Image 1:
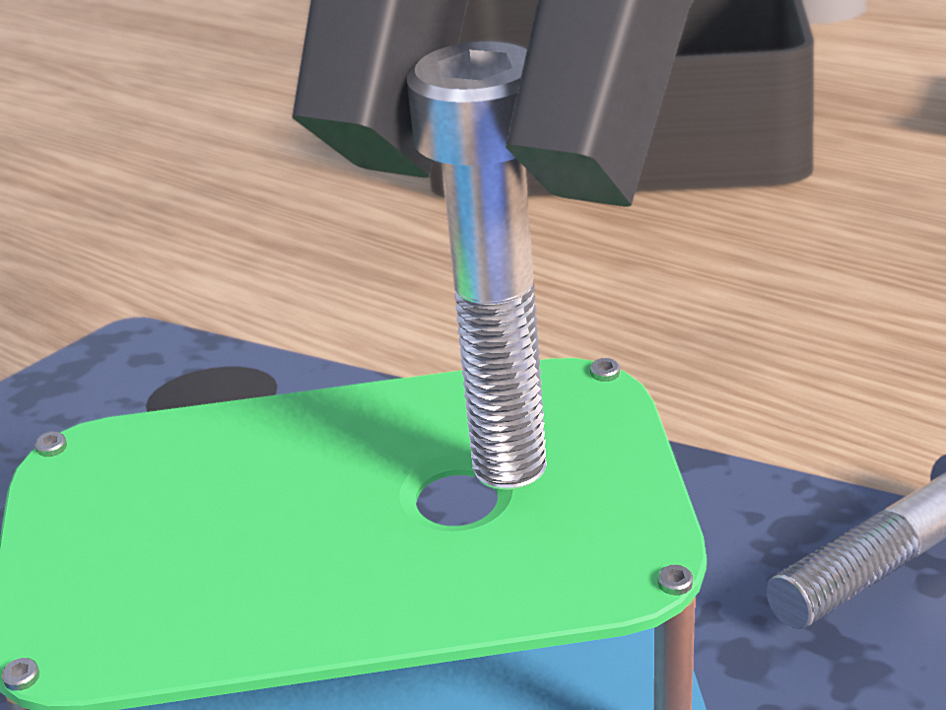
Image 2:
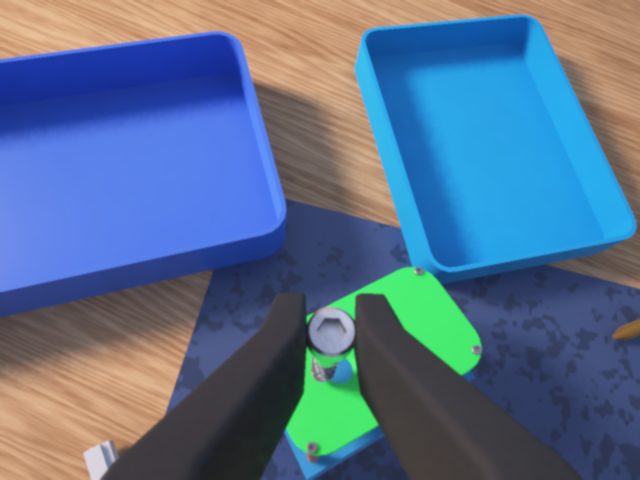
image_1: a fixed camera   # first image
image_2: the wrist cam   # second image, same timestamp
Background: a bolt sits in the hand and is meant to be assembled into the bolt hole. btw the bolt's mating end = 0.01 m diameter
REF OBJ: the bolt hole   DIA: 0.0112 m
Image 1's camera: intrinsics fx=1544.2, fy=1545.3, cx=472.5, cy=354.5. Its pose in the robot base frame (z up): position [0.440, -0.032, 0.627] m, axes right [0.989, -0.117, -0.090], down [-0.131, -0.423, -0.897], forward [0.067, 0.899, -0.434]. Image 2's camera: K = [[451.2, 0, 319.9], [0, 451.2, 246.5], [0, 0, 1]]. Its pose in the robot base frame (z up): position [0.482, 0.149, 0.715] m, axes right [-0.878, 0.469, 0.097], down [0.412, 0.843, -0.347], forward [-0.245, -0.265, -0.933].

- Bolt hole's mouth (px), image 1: (456,491)
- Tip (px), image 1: (509,468)
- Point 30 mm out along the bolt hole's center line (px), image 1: (438,309)
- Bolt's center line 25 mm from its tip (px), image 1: (495,305)
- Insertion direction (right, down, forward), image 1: [0.06, 0.79, 0.60]
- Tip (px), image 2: (322,370)
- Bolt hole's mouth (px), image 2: (339,369)
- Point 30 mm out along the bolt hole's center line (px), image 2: (343,346)
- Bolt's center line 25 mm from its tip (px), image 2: (326,355)
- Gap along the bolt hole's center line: 4.5 mm
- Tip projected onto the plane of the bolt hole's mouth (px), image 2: (322,373)
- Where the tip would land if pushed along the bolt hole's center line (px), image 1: (511,493)

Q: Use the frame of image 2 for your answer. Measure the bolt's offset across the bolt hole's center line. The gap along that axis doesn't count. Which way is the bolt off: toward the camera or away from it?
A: Toward the camera, 2.5 mm.

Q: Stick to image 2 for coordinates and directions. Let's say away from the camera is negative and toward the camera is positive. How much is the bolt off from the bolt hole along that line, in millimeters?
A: +2.5 mm

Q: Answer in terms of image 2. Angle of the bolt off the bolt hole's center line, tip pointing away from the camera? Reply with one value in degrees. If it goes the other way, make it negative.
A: 3.2

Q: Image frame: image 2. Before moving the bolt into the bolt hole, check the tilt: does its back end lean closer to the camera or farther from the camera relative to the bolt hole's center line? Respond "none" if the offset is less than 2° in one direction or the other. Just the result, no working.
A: Closer

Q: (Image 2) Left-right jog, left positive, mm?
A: -7.0 mm

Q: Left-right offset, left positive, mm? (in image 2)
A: 7.0 mm

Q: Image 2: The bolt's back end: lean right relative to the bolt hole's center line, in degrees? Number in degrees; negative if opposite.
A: 2.7

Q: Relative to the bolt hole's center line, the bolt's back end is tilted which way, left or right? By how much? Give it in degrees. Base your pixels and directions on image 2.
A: 2.7° right
